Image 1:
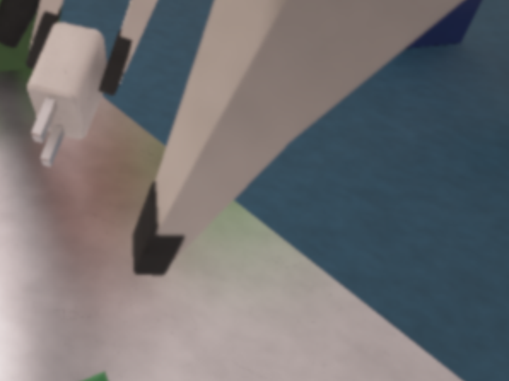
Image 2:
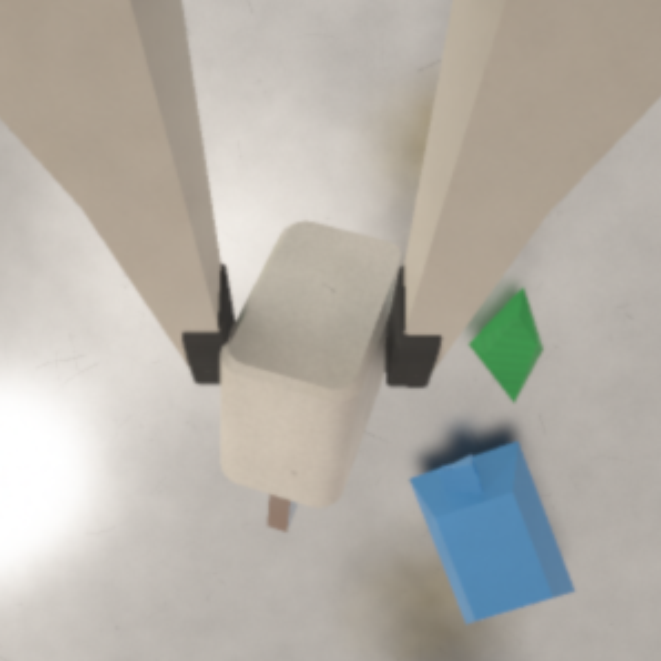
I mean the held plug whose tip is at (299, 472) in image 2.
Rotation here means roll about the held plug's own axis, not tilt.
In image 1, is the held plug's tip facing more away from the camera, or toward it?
toward
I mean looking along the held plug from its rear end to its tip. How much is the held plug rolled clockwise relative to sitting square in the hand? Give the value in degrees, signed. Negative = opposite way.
+17
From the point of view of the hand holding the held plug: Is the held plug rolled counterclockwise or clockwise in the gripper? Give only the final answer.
clockwise
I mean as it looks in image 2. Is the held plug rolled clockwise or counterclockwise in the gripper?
clockwise
